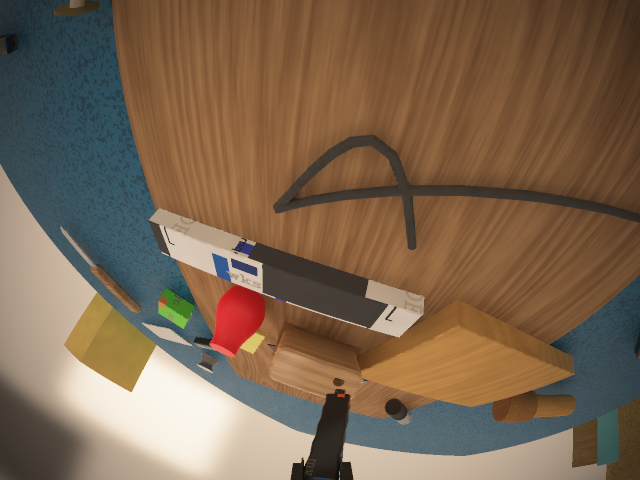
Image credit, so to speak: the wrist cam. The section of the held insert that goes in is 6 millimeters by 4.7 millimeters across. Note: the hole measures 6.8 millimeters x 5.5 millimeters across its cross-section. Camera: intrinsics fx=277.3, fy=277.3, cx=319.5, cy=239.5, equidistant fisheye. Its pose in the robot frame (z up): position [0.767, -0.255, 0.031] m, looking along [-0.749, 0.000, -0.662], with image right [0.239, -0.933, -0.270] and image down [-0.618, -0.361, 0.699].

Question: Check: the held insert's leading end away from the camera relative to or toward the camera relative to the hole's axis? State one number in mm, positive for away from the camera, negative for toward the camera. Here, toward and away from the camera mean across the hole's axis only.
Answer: -0.3
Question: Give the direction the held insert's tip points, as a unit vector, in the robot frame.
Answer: [-0.67, -0.14, -0.73]
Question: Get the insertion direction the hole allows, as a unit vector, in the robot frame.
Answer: [-0.75, 0.00, -0.66]
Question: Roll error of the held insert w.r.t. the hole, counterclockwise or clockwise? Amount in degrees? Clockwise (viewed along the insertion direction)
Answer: Unclear from this view: probably between 18° counterclockwise and 46° counterclockwise. A closer look or another angle would help.
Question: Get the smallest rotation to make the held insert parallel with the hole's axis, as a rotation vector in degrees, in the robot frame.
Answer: [5, 6, -6]
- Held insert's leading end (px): (340, 391)
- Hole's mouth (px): (338, 381)
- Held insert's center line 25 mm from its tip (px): (334, 418)
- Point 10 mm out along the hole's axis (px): (339, 390)
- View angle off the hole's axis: 30°
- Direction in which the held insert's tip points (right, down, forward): [0.17, -0.04, 0.98]
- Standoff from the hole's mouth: 12.2 mm
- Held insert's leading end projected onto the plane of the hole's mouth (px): (338, 381)
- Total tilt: 10°
